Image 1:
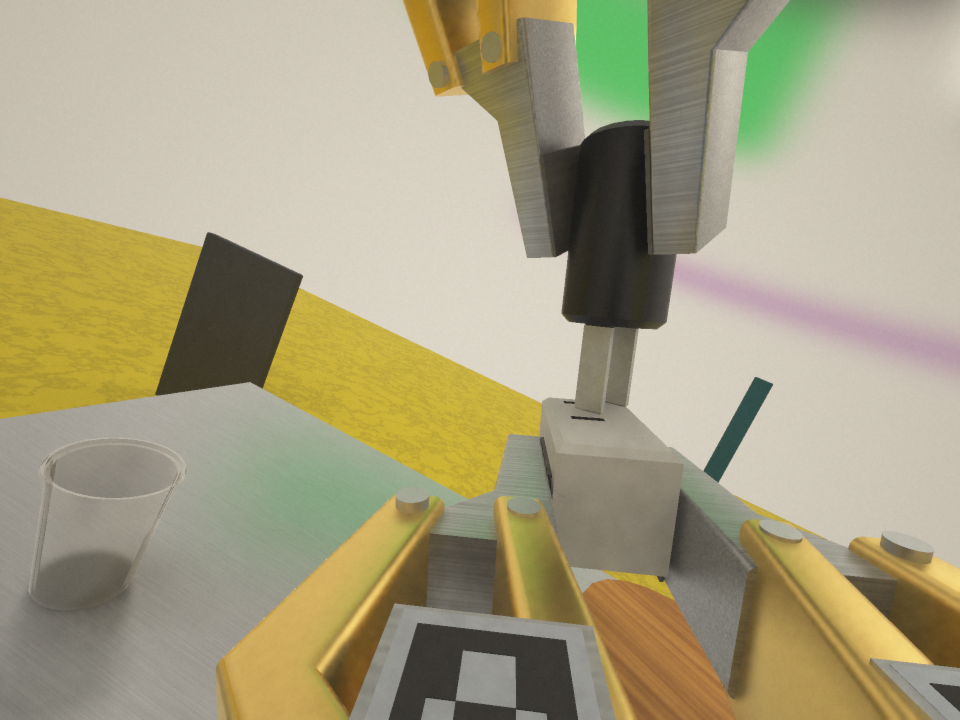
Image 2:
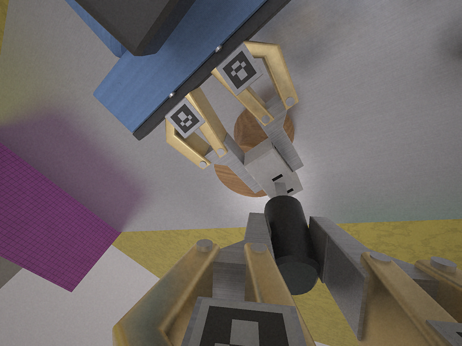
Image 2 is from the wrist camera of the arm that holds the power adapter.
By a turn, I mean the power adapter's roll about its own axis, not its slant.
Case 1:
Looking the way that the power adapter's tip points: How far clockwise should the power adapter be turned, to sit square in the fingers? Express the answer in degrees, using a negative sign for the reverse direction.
0

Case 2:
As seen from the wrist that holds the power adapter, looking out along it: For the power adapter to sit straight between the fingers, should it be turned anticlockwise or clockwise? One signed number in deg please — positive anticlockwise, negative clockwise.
0
